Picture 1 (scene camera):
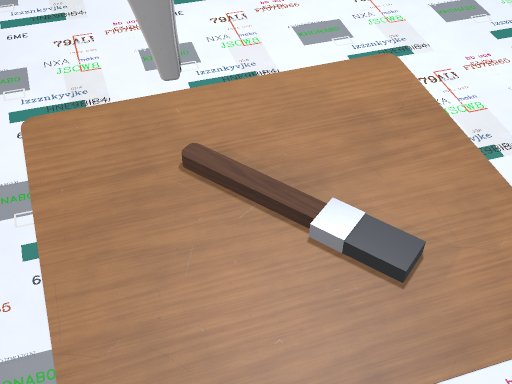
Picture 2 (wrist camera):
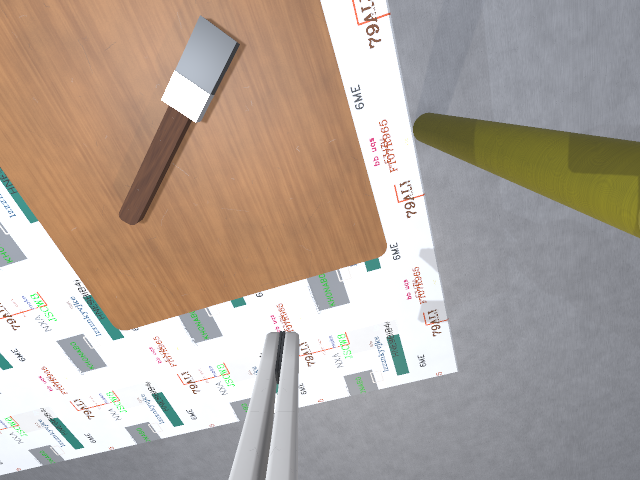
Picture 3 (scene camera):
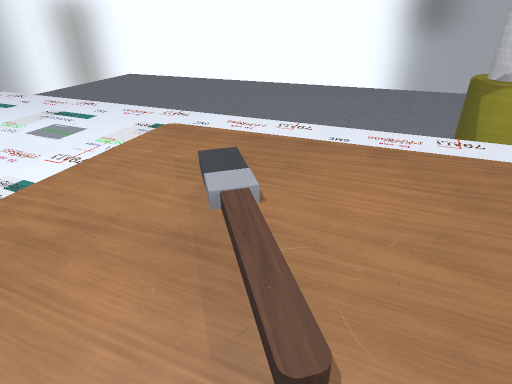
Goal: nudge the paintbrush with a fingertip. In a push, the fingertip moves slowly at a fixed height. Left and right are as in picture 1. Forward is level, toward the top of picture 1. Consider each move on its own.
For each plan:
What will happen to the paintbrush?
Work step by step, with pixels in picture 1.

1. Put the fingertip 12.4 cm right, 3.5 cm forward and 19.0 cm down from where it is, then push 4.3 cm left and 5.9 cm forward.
Center of mass: (306, 210)
Path: (396, 296) to (321, 226)
The line of the push goes through the center of mass.
The fingertip meets that side 70° from head-on, so it slides along it, and the force ends up right of the center of mass.
That turns it counterclockwise.
Answer: It slides, and turns counterclockwise by about 10° (seen from above).

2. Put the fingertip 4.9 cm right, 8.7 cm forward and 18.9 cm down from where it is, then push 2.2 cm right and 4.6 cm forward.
Center of mass: (306, 210)
Path: (274, 233) to (303, 186)
Looking along the push, its line passes 1.1 cm left of the center of mass.
Pushing on the left turns it clockwise.
Answer: It slides, and turns clockwise by about 25° (seen from above).

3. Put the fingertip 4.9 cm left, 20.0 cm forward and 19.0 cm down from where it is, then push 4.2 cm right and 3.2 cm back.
Center of mass: (306, 210)
Path: (150, 127) to (200, 154)
Looking along the push, its line passes 0.1 cm left of the center of mass.
That leaves almost no lever to turn it.
Answer: It slides along with almost no turn.
